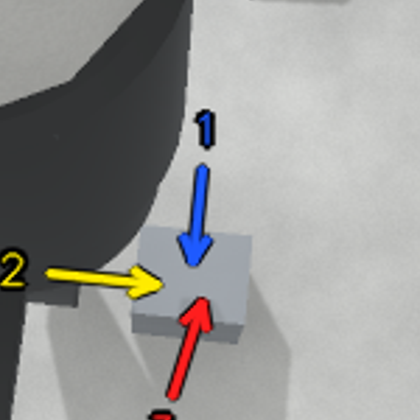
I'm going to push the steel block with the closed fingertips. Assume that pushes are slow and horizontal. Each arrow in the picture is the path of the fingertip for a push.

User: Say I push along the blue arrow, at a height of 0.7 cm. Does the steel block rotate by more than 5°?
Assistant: No
